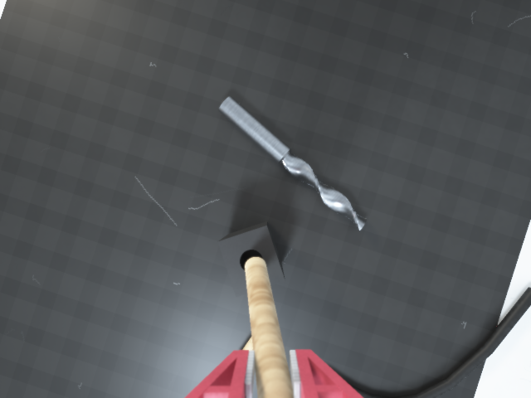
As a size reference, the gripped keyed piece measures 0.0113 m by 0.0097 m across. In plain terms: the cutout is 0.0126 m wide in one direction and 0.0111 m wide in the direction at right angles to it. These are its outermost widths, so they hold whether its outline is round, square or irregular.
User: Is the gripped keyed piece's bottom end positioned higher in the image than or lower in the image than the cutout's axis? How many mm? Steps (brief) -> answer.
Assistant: Tip at (255, 266), cutout at (251, 261)
Gap along the axis ≈ 5.4 mm
Pushed straight in, it lands at (255, 264)
Its miss has a component of 3.1 px down in the image
Scale that way ≈ 2.12 px/mm
Offset = 3.1 / 2.12 = 1.5 mm
Answer: 1.5 mm lower
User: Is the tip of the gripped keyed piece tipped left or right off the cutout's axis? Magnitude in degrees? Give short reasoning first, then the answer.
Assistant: Tip at (255, 266)
50 mm back along its center line: (267, 341)
If it were straight, that would be at (249, 294)
The difference has a component of 18.0 px right
At about 3.13 px/mm, that's 18.0 / 3.13 = 5.8 mm
Its back end leans asin(5.8 / 50) = 7° that way, so its tip points left
Answer: 7 degrees left
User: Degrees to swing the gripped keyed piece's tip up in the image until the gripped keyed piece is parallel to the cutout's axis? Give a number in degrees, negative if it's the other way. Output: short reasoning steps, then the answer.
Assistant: Tip at (255, 266)
50 mm back along its center line: (267, 341)
If it were straight, that would be at (249, 294)
The difference has a component of 50.1 px down in the image
At about 3.14 px/mm, that's 50.1 / 3.14 = 16.0 mm
Its back end leans asin(16.0 / 50) = 19° that way, so its tip points up in the image
Answer: -19
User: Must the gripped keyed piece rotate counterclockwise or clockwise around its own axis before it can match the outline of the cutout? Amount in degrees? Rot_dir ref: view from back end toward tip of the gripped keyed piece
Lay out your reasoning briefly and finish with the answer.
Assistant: Across its tip, its midline runs from (244, 266) to (266, 265)
Matched to the cutout, that would run from (245, 269) to (265, 263)
So it's rolled about 17° clockwise
Answer: 17 degrees counterclockwise
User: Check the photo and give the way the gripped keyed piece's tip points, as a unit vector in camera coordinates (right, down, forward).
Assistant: [-0.10, -0.31, 0.95]
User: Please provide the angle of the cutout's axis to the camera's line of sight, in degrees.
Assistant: 10
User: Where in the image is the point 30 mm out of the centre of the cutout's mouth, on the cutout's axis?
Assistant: (247, 273)
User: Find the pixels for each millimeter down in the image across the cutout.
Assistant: 2.1
